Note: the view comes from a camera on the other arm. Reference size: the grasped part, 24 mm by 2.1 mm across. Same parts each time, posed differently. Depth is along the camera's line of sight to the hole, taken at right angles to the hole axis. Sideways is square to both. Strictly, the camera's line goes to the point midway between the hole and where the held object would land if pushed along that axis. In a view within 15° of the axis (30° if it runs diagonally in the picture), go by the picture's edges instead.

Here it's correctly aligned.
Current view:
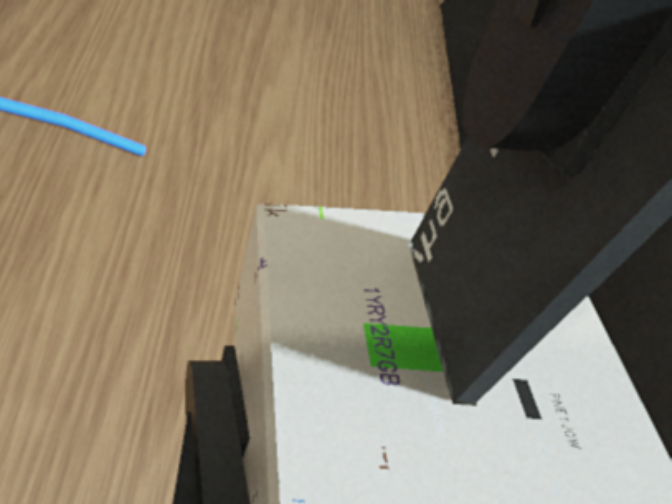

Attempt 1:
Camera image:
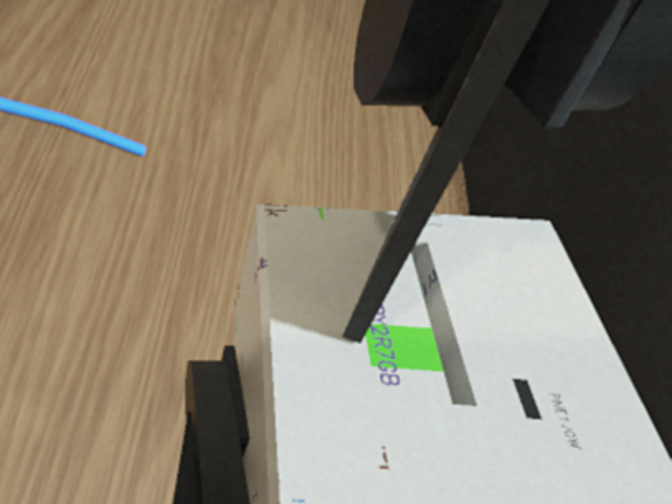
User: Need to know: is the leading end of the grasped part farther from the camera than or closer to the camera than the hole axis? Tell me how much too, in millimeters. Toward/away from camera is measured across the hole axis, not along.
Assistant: 2 mm farther

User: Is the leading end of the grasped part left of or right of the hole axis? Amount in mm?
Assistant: 8 mm left

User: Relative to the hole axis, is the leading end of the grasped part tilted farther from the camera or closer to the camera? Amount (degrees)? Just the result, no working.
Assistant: 1 deg farther

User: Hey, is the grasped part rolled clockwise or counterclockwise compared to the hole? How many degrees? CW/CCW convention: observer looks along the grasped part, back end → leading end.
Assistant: 24 deg clockwise
